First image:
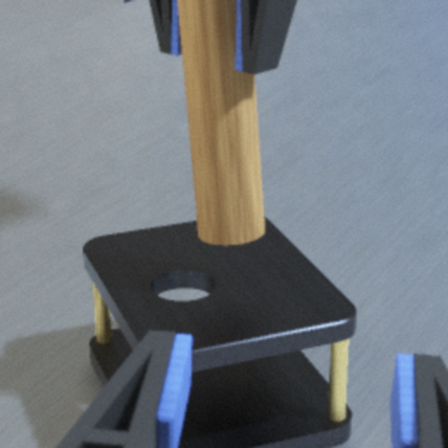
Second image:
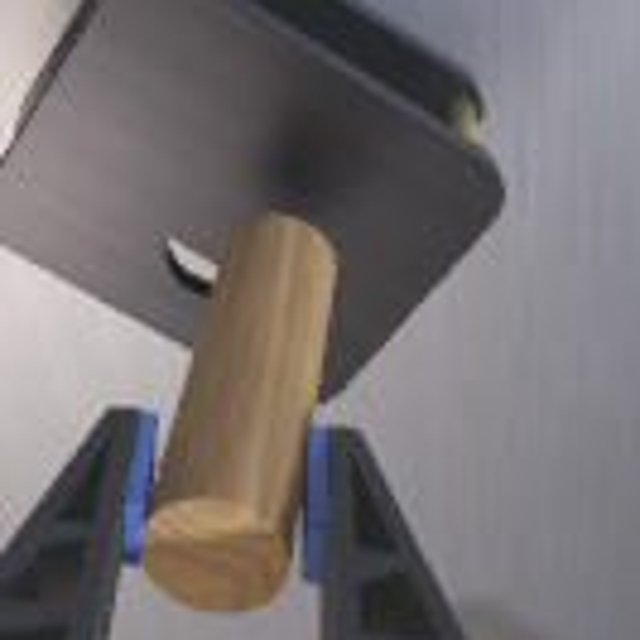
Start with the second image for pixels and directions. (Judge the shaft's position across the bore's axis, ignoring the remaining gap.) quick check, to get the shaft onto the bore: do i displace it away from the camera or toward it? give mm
away from the camera, 9 mm
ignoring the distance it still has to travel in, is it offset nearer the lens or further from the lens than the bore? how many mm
nearer the lens, 9 mm
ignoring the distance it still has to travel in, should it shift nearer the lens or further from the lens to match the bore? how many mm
further from the lens, 9 mm
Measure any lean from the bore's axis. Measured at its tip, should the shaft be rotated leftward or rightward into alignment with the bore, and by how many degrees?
Leftward, 5°
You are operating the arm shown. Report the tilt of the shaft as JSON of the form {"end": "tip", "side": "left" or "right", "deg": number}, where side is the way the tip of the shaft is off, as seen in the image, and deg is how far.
{"end": "tip", "side": "right", "deg": 5}
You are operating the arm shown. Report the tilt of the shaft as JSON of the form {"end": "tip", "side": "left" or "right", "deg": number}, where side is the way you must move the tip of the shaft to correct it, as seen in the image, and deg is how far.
{"end": "tip", "side": "left", "deg": 5}
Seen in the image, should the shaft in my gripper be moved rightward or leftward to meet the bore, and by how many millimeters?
Leftward, 10 mm
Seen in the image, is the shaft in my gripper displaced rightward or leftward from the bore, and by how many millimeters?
Rightward, 10 mm
